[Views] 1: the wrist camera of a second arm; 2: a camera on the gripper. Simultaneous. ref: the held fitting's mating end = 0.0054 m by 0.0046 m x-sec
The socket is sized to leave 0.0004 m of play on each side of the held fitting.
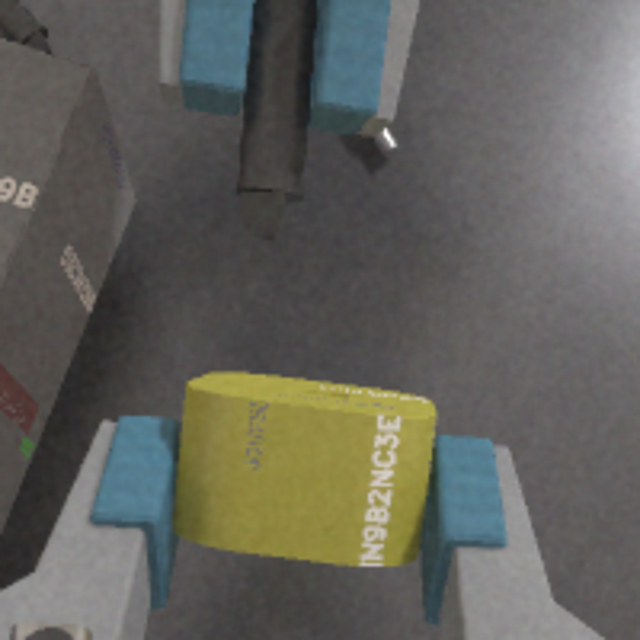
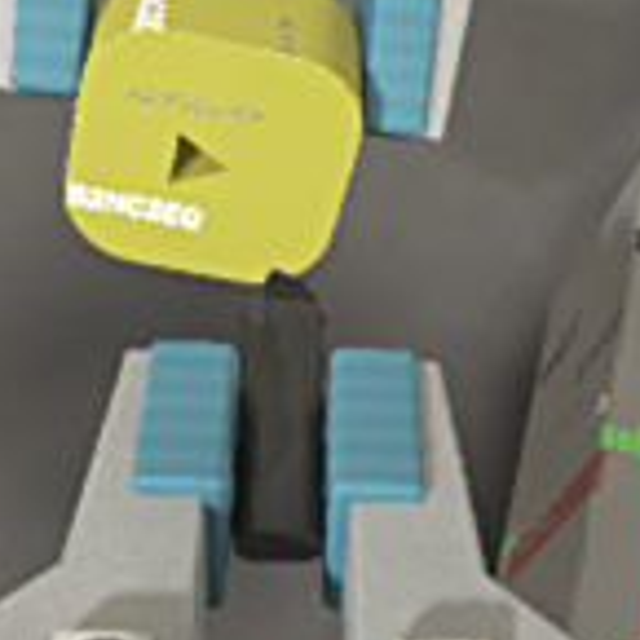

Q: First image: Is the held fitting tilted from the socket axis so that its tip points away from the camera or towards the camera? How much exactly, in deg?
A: 9° towards
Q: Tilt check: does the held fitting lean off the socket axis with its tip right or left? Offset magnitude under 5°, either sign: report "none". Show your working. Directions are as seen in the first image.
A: Tip at (266, 237)
20 mm back along its center line: (280, 63)
If it were straight, that would be at (286, 55)
The difference has a component of 6.4 px left
At about 9.0 px/mm, that's 6.4 / 9.0 = 0.7 mm
Its back end leans asin(0.7 / 20) = 2° that way, so its tip points right
=> none
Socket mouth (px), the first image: (333, 394)
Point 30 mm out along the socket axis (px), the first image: (364, 129)
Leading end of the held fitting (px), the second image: (282, 278)
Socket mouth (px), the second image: (192, 162)
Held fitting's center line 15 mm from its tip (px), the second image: (280, 411)
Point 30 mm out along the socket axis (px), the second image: (163, 363)
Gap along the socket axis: 16.7 mm
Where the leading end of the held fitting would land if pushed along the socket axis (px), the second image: (287, 175)
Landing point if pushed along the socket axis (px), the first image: (250, 384)
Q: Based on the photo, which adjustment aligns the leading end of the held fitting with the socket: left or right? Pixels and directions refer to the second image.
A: Left
